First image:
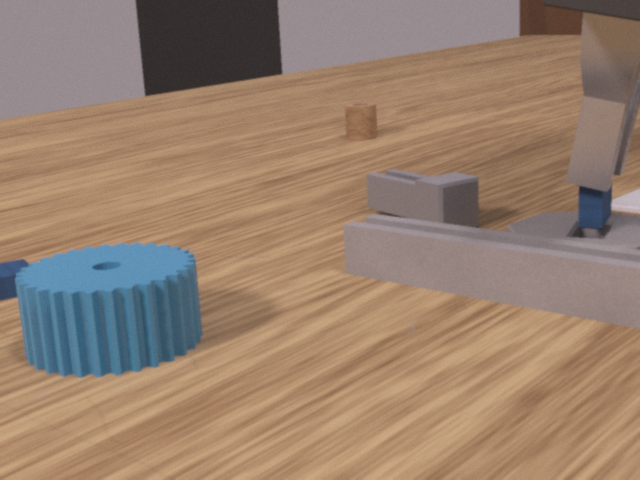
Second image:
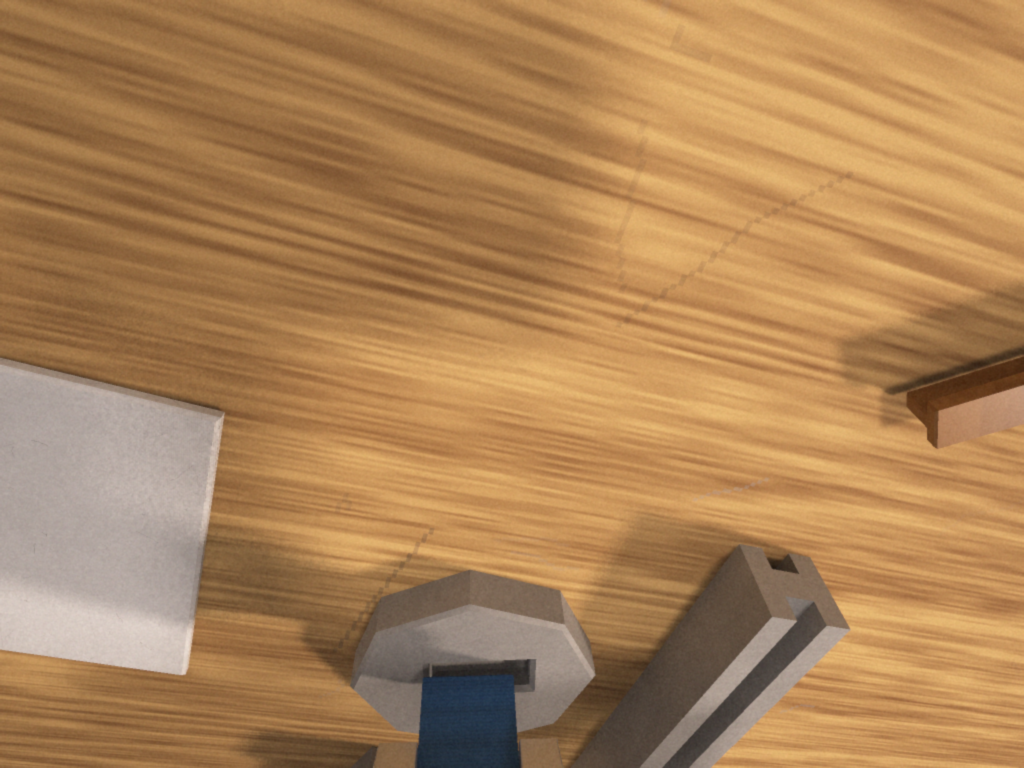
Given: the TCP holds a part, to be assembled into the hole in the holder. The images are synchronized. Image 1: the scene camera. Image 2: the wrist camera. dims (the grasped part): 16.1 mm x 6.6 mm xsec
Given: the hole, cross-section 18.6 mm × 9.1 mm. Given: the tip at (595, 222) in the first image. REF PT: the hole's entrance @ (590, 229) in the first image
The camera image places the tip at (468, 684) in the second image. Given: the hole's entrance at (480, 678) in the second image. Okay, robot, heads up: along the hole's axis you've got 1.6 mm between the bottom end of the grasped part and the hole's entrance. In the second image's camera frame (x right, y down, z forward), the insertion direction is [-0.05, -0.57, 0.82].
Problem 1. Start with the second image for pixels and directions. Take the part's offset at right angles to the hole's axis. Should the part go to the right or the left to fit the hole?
It should go to the right.
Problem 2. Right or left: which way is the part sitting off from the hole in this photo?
left
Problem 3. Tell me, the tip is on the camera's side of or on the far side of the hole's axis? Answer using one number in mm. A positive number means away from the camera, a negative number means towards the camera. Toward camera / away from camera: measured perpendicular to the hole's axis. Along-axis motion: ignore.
-1
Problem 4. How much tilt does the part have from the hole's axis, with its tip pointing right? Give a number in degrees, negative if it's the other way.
0
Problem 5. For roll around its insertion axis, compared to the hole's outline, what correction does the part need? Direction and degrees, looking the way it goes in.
Counterclockwise 2°
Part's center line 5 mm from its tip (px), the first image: (595, 205)
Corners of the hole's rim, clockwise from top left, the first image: (579, 220), (610, 222), (602, 238), (569, 236)
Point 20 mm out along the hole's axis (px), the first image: (591, 161)
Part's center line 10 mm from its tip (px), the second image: (468, 741)
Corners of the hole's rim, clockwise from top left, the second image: (427, 666), (530, 662), (529, 689), (431, 693)
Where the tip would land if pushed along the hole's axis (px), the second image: (468, 675)
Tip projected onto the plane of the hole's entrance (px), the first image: (595, 227)
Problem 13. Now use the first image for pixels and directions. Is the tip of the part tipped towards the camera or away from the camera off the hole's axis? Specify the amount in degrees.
0°
